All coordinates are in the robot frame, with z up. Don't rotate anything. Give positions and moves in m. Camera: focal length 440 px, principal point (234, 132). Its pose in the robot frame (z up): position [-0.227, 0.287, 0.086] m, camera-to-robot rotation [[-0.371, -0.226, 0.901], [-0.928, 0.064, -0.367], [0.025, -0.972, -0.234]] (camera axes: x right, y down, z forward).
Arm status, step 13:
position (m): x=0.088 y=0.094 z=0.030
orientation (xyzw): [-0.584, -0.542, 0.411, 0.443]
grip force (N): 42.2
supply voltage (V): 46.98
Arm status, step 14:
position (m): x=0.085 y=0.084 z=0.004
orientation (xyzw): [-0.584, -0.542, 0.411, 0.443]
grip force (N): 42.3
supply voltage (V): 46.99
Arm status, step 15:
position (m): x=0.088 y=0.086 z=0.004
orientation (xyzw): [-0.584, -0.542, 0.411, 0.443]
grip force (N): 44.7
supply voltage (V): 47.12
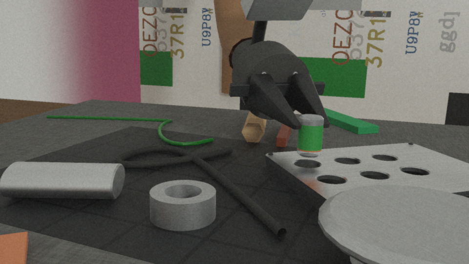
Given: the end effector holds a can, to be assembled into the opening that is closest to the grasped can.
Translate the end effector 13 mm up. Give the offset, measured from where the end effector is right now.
x=0.000 y=0.000 z=0.013

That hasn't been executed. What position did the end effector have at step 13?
x=0.088 y=0.094 z=0.030
